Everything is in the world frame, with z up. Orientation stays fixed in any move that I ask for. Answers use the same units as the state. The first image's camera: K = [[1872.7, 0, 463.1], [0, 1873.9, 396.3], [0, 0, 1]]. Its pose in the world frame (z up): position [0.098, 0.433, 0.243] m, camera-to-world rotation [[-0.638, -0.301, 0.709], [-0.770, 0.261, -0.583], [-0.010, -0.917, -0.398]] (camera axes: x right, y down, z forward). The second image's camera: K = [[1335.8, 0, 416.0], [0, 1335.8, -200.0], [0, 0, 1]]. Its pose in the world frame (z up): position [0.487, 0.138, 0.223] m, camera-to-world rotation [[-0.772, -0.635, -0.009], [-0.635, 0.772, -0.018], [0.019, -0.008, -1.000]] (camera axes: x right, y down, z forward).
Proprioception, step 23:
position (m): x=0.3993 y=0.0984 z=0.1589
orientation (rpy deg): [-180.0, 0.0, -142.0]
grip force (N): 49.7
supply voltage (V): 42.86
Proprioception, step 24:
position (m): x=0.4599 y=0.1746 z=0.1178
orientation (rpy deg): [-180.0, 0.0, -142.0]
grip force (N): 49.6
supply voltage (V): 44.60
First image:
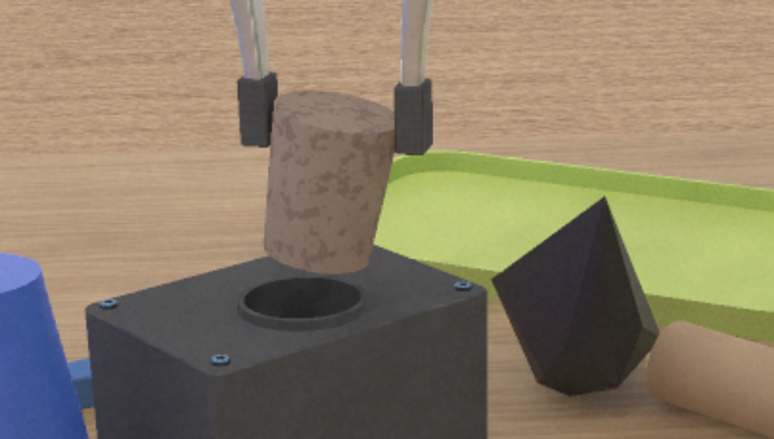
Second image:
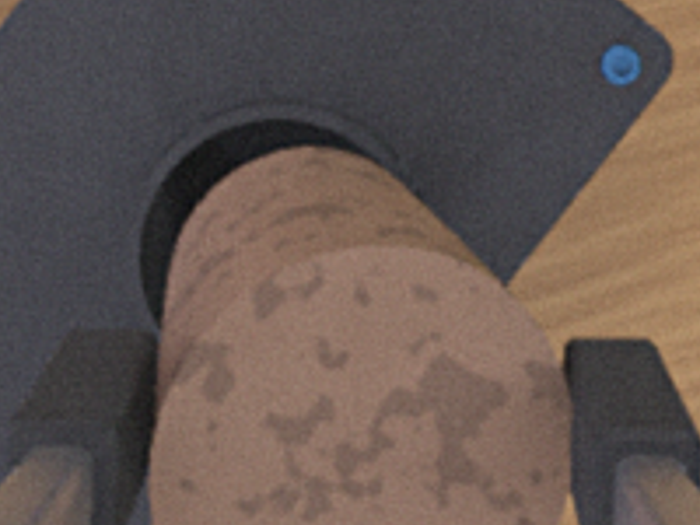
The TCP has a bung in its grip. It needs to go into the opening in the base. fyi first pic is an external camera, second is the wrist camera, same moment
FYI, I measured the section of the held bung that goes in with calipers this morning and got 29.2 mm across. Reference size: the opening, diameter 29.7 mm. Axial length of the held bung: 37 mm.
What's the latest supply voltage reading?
44.60 V
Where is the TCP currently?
x=0.4599 y=0.1746 z=0.1178
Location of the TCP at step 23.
x=0.3993 y=0.0984 z=0.1589
